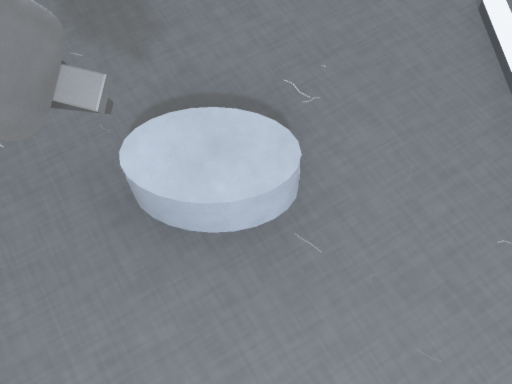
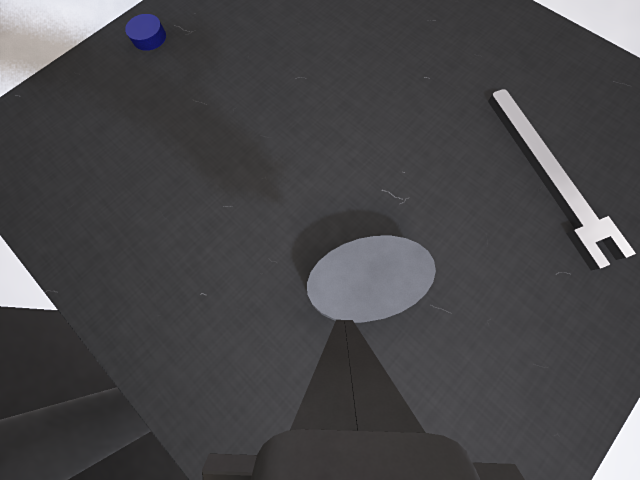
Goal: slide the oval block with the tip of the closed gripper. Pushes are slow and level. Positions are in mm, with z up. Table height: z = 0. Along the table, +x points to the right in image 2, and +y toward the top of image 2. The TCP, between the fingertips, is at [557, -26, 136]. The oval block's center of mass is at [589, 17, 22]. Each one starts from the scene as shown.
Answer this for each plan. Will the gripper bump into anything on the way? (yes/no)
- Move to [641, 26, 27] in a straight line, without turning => yes
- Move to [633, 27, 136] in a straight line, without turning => no
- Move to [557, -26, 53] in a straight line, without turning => no
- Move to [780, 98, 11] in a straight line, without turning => no
